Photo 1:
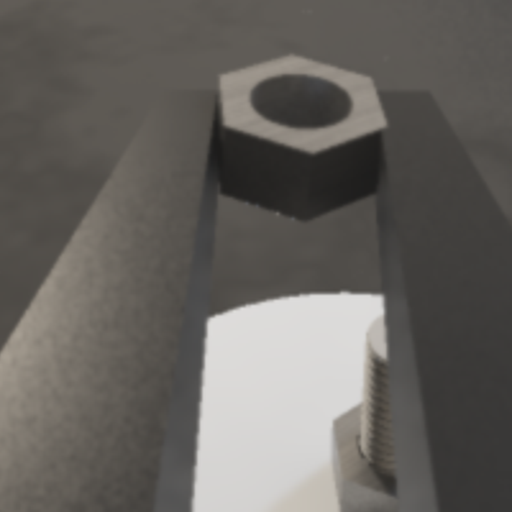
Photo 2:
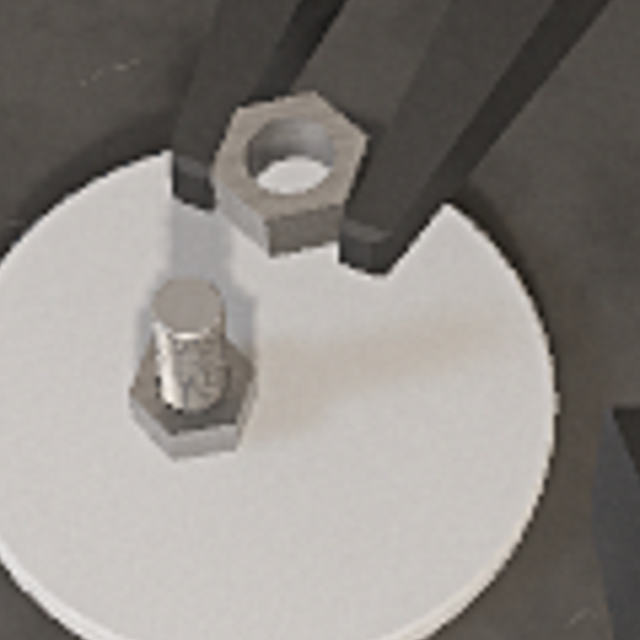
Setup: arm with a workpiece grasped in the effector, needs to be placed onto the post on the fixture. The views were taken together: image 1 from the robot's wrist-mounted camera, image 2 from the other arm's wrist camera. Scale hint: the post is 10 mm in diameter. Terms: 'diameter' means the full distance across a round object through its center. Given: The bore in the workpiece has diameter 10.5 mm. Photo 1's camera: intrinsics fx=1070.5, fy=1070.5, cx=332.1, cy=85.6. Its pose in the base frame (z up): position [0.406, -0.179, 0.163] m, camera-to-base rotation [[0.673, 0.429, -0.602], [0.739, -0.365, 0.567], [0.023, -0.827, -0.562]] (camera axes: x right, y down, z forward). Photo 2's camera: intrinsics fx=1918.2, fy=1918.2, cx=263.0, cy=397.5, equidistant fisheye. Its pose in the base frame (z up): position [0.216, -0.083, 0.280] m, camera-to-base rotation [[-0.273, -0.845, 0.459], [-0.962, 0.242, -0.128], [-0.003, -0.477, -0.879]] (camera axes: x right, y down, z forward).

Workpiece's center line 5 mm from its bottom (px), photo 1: (298, 129)
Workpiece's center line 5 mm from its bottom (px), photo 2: (292, 171)
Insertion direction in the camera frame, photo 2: [0.00, 0.48, 0.88]
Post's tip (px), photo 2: (187, 305)

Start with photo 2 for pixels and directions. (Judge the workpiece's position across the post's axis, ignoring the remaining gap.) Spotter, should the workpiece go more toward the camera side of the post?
No

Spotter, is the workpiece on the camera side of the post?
Yes
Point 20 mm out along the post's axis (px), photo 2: (181, 221)

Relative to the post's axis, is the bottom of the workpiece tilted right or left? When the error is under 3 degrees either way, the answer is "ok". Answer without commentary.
Right

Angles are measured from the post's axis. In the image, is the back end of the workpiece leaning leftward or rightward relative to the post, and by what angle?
Leftward, 5.3°
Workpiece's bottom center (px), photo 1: (294, 169)
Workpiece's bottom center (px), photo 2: (295, 195)
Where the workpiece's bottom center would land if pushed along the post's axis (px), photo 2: (293, 321)
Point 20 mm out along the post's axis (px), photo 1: (416, 213)
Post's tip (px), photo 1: (405, 336)
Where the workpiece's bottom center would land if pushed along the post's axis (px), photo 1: (293, 359)
